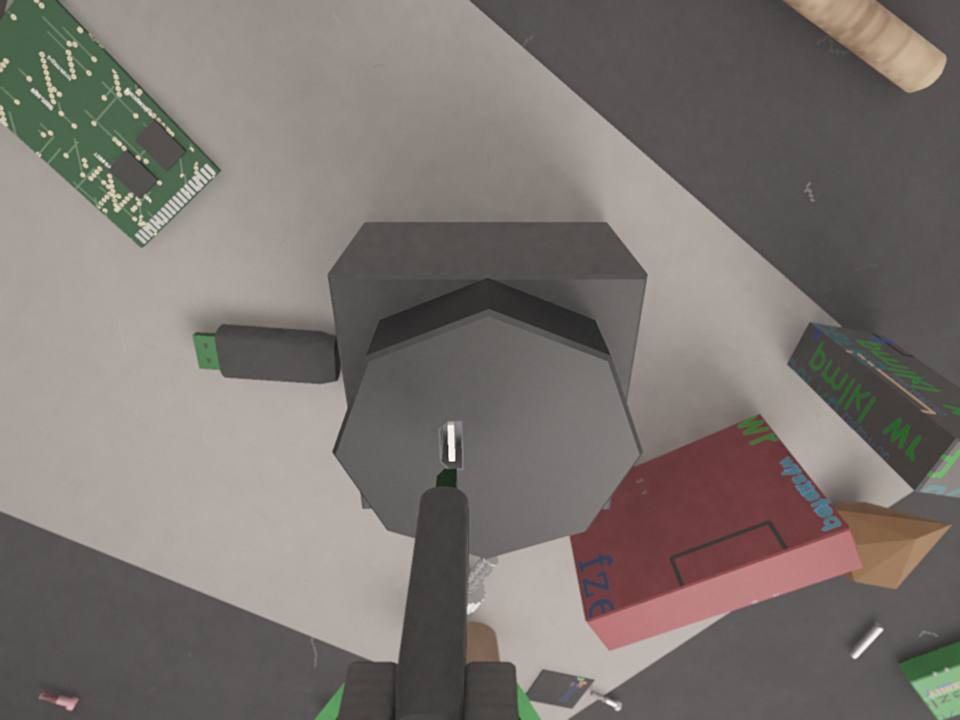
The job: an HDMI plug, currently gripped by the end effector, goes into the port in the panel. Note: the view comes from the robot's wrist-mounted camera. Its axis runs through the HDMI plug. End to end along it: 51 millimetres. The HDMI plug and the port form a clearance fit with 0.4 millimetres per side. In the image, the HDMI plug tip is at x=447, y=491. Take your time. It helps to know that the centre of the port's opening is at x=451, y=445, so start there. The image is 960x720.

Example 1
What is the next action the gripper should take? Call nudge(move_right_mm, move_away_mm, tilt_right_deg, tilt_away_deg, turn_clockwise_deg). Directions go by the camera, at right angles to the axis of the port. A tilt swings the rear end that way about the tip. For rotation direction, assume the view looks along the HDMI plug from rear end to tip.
nudge(0.0, -0.3, 0, 0, 0)

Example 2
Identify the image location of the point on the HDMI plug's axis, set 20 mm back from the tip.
x=442, y=565

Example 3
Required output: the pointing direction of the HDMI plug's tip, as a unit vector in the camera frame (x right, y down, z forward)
[0.00, -0.49, 0.87]

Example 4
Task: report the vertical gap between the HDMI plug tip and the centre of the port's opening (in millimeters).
15.9

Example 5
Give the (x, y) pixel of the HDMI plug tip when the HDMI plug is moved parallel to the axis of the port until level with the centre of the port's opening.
x=451, y=446

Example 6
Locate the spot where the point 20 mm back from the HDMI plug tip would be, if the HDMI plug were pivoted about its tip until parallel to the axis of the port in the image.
x=442, y=565

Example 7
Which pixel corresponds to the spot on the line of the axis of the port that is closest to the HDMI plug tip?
x=447, y=490
